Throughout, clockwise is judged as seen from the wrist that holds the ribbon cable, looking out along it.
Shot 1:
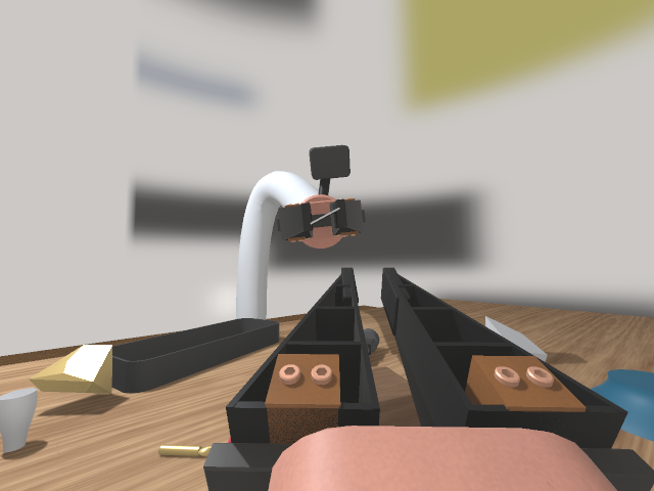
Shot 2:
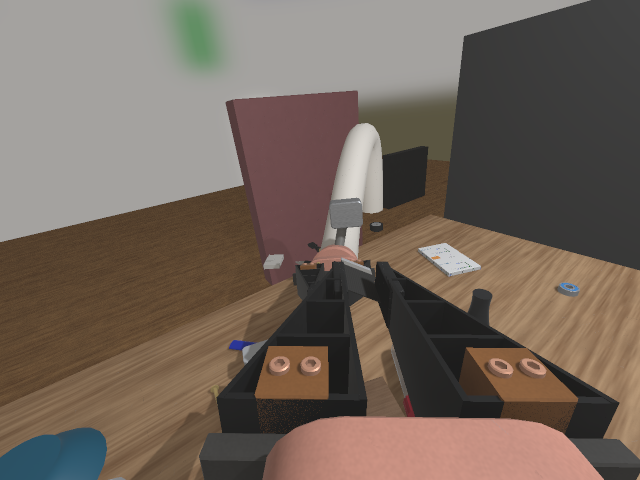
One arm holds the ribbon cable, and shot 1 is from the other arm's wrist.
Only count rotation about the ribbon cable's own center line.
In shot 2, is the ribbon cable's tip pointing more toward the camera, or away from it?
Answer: Away

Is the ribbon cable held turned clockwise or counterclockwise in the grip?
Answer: Clockwise
